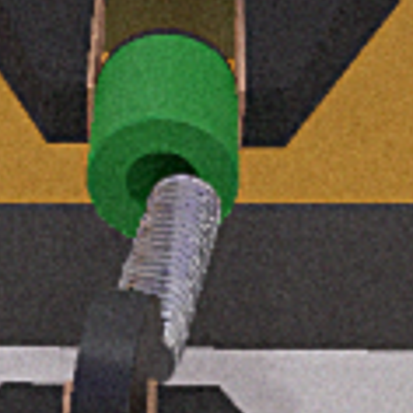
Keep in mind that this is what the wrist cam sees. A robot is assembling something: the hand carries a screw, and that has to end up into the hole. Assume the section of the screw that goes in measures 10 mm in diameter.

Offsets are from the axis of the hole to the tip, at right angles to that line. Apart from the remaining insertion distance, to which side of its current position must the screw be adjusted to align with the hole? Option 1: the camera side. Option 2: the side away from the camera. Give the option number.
2
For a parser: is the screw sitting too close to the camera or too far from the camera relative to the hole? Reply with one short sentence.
It is too close to the camera.
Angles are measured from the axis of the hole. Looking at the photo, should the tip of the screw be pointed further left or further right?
It should be pointed further left.
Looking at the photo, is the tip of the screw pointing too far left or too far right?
It's pointing too far right.
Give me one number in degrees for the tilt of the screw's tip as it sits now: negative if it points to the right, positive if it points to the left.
-10°
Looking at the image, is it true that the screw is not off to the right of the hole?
No
